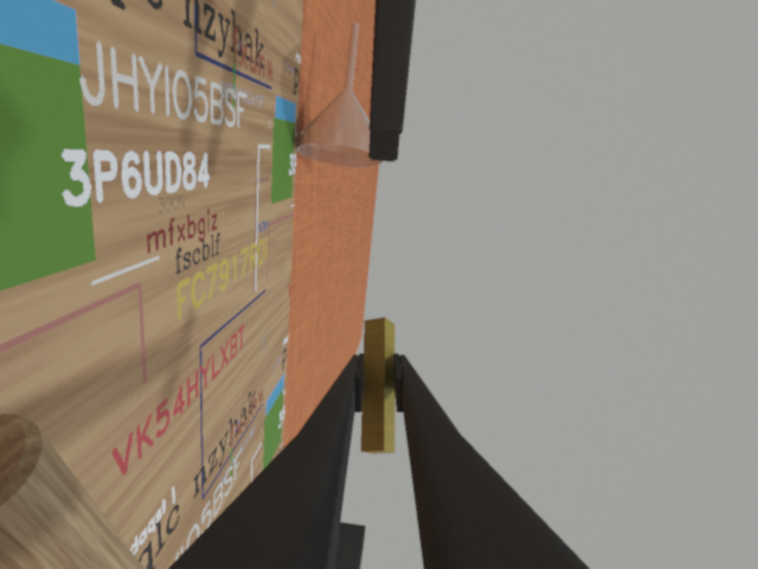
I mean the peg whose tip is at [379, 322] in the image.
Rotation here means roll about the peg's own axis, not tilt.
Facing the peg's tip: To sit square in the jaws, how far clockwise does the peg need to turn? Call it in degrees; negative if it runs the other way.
-26.3
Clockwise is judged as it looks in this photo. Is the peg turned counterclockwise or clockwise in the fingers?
counterclockwise
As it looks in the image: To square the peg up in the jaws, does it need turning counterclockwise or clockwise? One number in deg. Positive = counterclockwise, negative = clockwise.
-26.3
